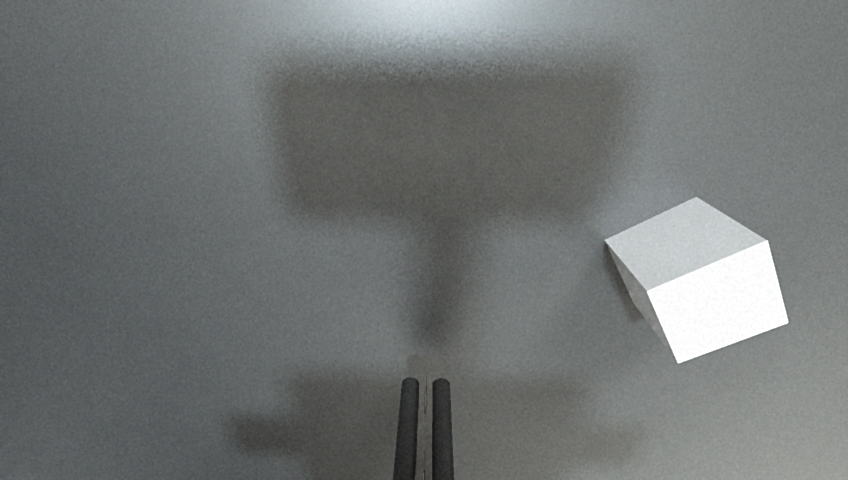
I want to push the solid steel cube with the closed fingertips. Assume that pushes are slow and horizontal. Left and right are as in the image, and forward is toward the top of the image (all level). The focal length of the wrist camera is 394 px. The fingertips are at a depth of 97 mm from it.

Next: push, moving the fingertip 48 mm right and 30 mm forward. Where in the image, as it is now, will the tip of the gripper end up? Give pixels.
(657, 292)

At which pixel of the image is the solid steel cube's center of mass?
(687, 277)

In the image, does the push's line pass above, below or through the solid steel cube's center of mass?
Through it

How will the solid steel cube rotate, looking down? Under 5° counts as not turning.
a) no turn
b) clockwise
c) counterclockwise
a
